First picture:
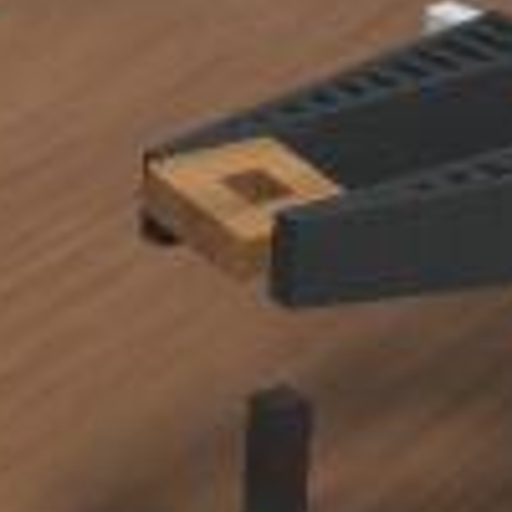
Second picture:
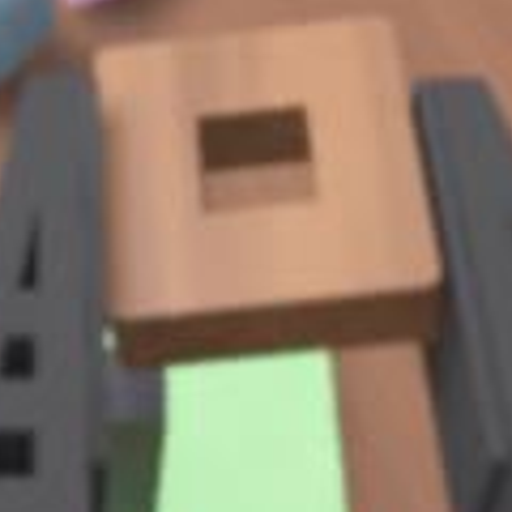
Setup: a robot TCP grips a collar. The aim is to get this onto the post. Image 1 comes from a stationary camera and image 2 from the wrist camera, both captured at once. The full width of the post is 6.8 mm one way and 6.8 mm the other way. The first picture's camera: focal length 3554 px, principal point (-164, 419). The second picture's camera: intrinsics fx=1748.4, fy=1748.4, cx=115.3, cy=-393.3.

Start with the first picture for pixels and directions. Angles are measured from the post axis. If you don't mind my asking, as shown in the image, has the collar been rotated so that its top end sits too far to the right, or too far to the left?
Its top end sits 7° too far to the right.
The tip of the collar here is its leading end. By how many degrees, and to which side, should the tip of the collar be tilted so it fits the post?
7° to the right
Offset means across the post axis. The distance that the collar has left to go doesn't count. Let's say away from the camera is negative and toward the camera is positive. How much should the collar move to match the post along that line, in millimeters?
+7 mm
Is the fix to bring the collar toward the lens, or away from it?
Toward the lens, 7 mm.
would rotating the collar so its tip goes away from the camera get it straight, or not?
no
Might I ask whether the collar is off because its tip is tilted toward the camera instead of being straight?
No
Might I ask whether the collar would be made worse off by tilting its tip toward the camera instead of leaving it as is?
No
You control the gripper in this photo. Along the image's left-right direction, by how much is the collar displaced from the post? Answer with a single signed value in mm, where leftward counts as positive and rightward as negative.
+6 mm
